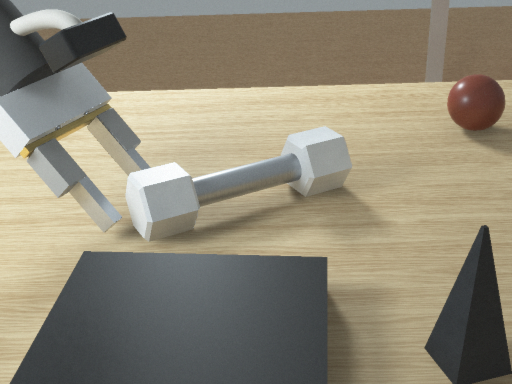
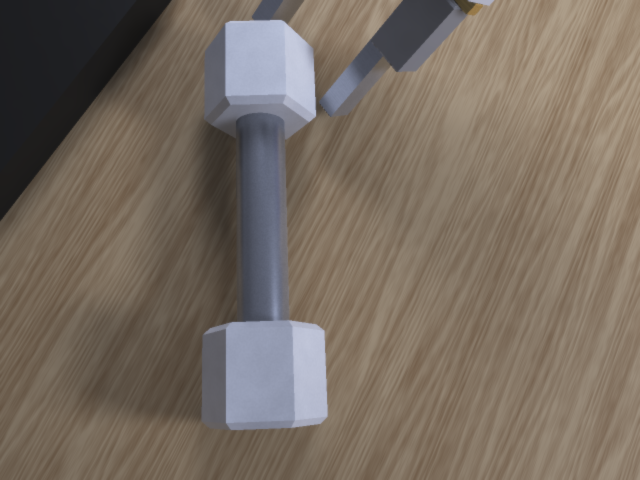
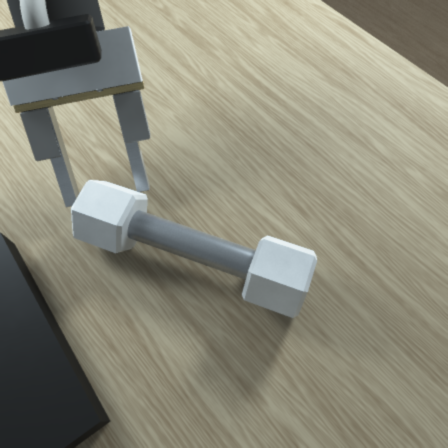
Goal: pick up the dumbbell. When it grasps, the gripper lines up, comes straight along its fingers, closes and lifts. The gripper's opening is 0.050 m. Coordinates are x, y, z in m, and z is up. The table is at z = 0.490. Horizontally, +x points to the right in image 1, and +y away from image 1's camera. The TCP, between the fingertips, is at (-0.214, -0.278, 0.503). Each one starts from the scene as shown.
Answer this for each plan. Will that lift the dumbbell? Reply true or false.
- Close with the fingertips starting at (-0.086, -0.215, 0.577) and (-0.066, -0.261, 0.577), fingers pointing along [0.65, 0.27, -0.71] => false
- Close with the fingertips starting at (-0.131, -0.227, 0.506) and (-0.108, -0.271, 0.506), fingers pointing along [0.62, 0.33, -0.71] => true
